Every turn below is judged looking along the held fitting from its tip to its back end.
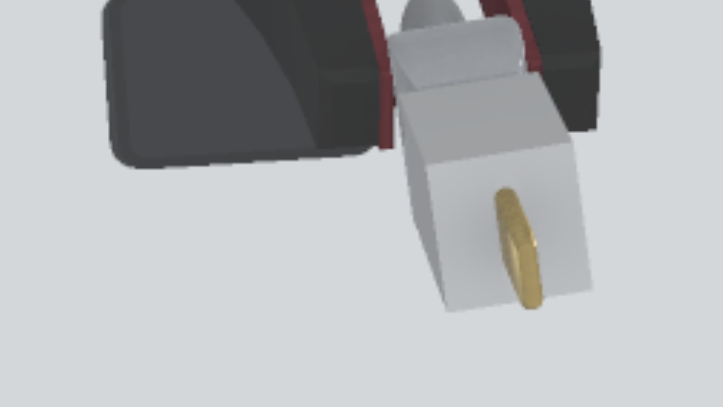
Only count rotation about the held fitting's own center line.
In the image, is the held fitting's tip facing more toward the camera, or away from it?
toward
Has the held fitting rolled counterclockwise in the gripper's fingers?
yes
